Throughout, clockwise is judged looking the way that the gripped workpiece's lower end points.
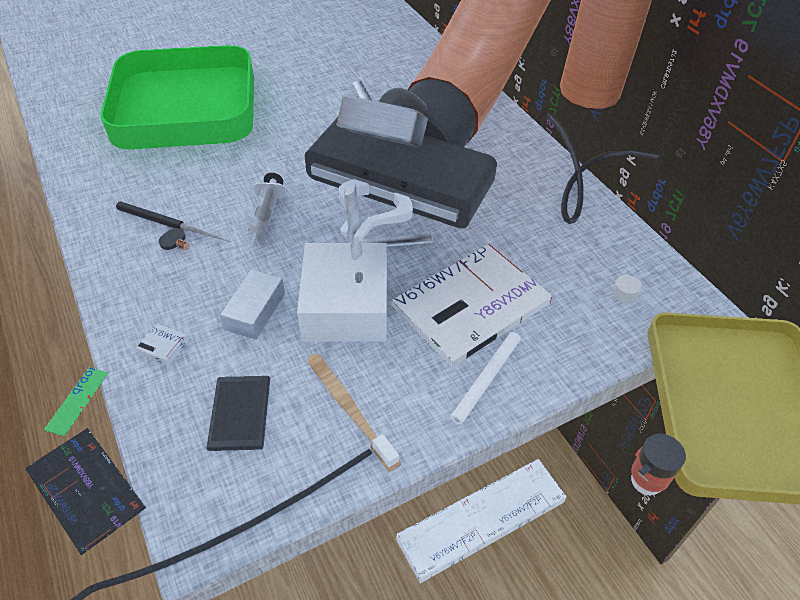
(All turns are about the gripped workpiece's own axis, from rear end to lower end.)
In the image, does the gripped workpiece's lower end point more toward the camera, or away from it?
away
